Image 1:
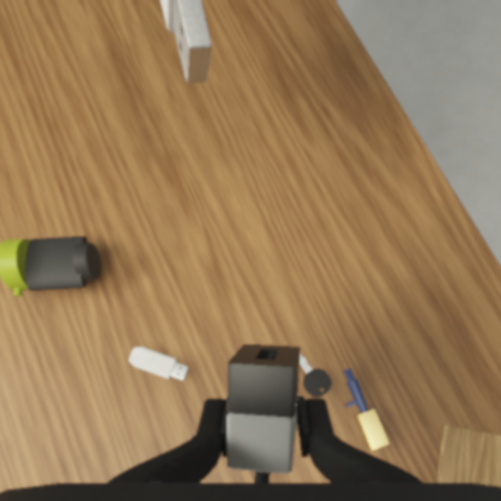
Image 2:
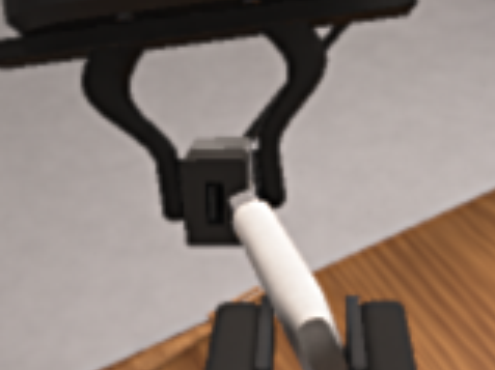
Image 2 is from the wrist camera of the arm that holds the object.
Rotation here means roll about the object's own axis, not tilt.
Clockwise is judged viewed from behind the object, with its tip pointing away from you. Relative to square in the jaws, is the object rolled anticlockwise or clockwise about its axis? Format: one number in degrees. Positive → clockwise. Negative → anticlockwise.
-20
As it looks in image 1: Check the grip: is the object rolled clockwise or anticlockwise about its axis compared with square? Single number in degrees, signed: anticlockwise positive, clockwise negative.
-20
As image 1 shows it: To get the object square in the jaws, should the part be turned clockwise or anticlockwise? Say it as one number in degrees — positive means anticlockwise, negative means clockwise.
20
